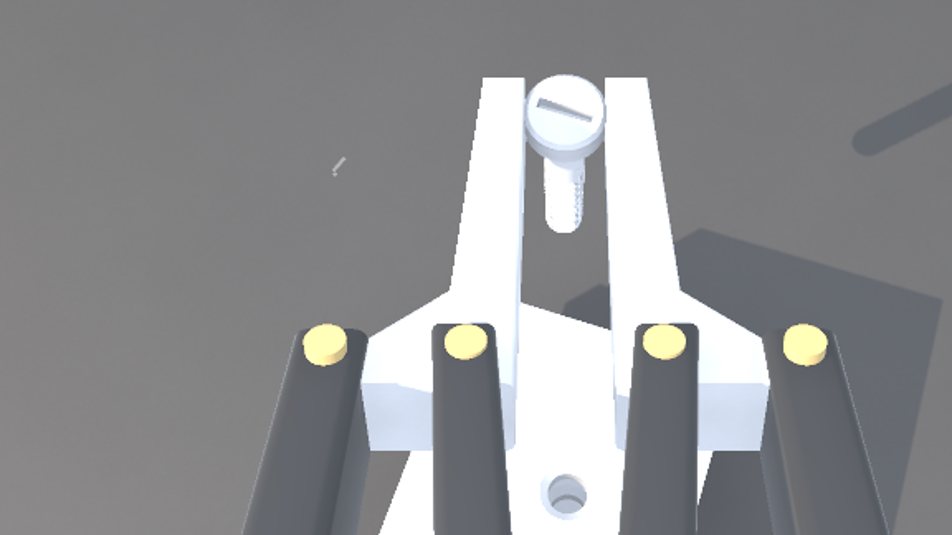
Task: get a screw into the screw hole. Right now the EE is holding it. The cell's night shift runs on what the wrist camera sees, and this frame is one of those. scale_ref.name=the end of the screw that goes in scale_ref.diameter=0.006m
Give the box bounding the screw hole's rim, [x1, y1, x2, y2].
[547, 471, 587, 511]

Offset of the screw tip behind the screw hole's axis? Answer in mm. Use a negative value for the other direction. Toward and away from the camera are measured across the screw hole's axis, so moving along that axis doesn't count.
+42

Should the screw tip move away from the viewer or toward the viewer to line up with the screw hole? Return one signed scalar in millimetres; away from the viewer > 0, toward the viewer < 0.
-42

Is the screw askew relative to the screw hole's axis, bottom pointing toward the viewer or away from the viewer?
Away

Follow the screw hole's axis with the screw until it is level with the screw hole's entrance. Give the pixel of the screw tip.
(563, 246)

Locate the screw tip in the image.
(563, 216)

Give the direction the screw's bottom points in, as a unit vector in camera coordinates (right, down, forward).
[-0.01, 0.40, 0.92]

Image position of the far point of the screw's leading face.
(563, 200)

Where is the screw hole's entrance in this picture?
(567, 491)

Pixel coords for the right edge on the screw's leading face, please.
(581, 216)

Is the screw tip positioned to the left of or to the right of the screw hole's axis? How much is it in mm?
1 mm left

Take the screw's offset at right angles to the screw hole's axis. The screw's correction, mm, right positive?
1 mm

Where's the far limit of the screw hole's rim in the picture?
(567, 471)

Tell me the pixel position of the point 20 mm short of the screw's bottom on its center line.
(564, 169)

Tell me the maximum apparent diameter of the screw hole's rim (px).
40

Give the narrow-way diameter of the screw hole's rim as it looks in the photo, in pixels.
40
